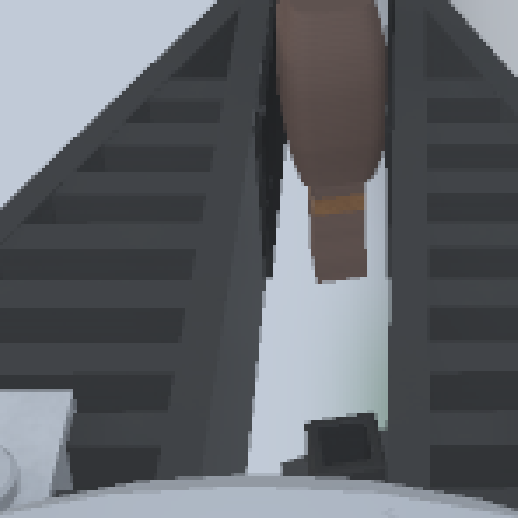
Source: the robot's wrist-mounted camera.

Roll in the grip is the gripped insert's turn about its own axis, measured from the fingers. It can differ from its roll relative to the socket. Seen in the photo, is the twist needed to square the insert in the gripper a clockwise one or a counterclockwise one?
It's a clockwise twist.
